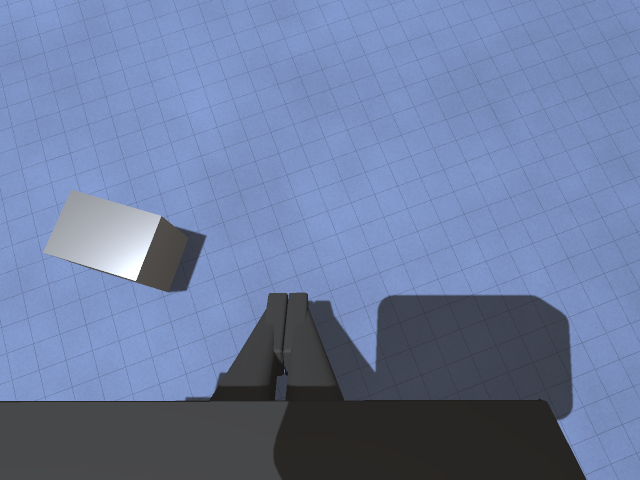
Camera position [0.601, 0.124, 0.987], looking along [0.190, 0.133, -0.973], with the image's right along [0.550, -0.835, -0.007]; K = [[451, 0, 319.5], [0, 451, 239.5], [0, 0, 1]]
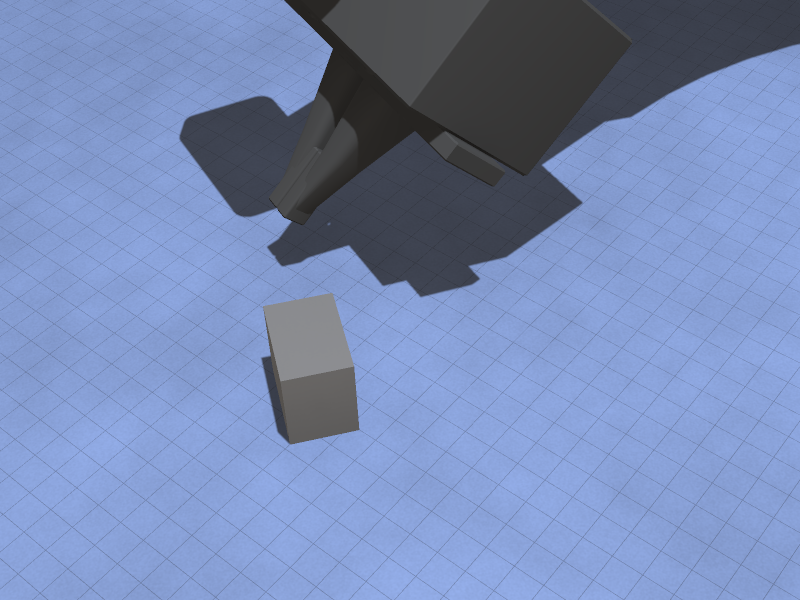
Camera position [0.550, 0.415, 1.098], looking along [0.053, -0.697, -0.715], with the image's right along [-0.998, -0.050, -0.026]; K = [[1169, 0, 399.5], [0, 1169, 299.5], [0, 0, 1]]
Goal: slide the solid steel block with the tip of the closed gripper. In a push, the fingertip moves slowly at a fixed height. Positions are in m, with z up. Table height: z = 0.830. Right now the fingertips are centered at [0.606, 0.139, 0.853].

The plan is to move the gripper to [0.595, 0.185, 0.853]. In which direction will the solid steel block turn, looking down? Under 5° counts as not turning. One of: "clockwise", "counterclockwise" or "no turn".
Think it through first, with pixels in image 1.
The push goes from [288, 304] to [143, 250].
In image 1, it goes mostly left.
The center of mass is at [123, 244]. Projected to the push's height, it's at [110, 237].
The push's line passes through the center of mass.
Pushing left, through the center of mass, slides it with almost no turn.
Answer: no turn
